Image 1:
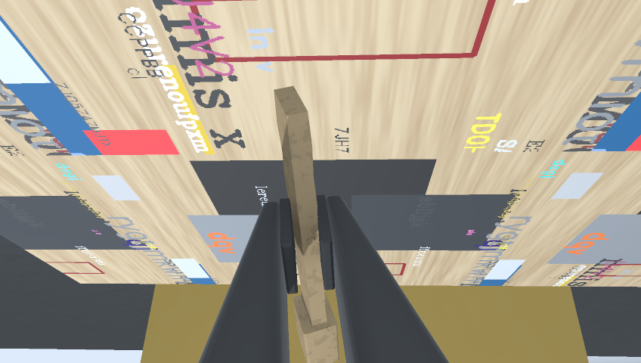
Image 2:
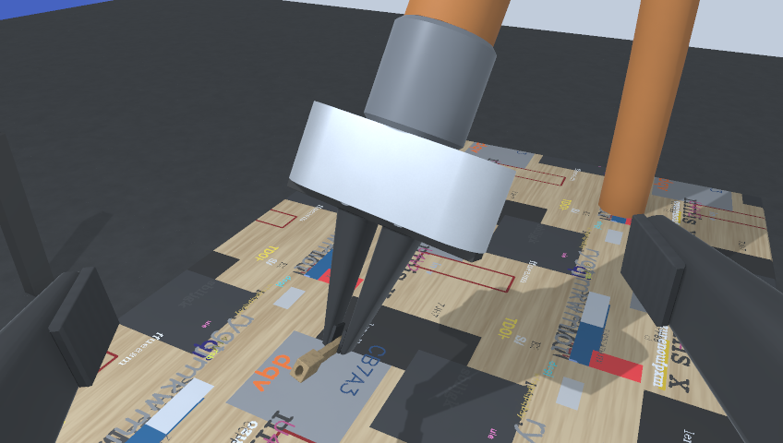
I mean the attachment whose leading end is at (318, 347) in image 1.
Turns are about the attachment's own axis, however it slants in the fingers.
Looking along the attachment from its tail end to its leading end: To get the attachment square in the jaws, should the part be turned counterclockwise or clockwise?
clockwise

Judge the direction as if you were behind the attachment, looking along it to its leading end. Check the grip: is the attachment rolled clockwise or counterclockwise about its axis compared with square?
counterclockwise

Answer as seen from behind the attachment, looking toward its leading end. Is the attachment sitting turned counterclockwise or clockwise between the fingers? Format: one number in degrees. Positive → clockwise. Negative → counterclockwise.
-12

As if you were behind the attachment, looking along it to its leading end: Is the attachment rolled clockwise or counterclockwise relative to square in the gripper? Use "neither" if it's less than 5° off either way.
counterclockwise
